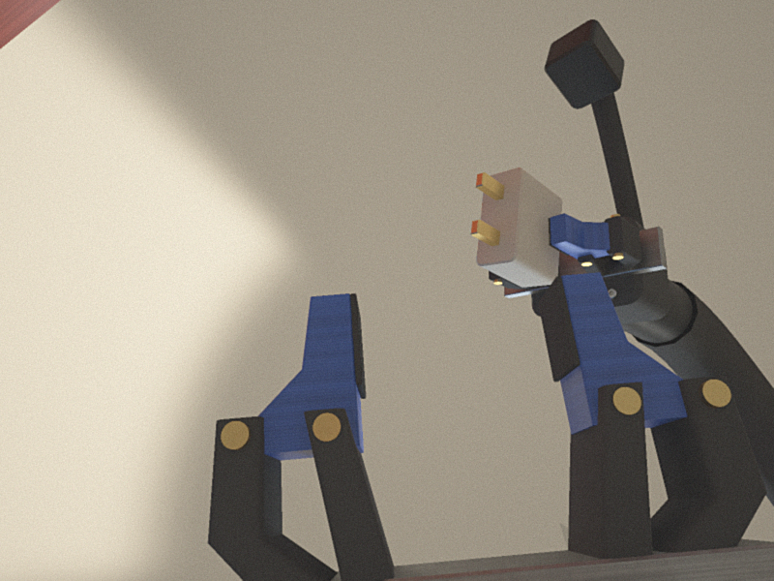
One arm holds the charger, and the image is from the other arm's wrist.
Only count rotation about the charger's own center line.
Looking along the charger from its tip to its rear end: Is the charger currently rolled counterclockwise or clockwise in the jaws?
Clockwise
